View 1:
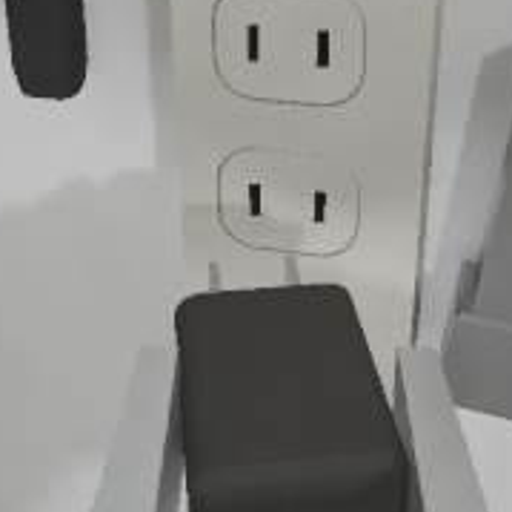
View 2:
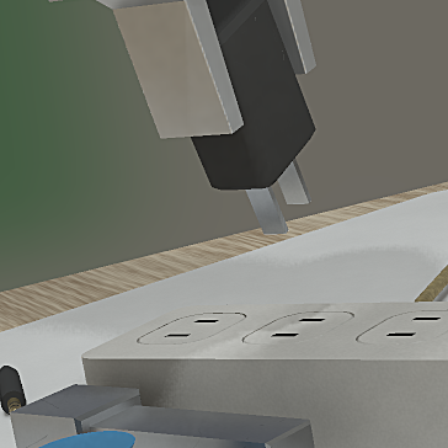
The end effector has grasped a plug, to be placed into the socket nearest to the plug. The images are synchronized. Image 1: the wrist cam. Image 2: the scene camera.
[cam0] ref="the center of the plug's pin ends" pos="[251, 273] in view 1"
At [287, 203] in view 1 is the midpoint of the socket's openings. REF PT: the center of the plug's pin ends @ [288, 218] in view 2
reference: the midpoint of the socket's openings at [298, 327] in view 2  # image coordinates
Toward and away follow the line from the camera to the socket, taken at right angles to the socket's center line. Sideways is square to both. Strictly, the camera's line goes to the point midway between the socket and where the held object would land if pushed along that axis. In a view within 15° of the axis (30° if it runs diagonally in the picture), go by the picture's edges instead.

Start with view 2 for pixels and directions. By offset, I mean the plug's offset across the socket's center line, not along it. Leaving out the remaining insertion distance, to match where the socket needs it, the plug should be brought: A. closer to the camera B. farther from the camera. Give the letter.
B

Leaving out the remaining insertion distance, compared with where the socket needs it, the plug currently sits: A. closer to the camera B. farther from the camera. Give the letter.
A

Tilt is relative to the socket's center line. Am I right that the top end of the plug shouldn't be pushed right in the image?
No

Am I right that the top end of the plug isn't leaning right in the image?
Yes

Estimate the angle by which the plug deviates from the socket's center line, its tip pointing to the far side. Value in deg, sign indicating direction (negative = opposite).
17.8

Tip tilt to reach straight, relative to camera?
17.8° toward the camera.
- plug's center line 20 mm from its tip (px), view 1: [266, 348]
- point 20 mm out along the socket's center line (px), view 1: [262, 261]
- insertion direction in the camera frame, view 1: [0.22, -0.44, 0.87]
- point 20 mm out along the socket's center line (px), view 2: [285, 248]
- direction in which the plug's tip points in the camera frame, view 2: [0.31, 0.81, 0.50]
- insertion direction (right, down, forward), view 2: [0.15, 0.97, 0.21]
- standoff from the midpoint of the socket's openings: 27 mm
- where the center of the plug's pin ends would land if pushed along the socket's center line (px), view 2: [306, 327]
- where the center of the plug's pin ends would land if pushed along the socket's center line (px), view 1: [286, 193]
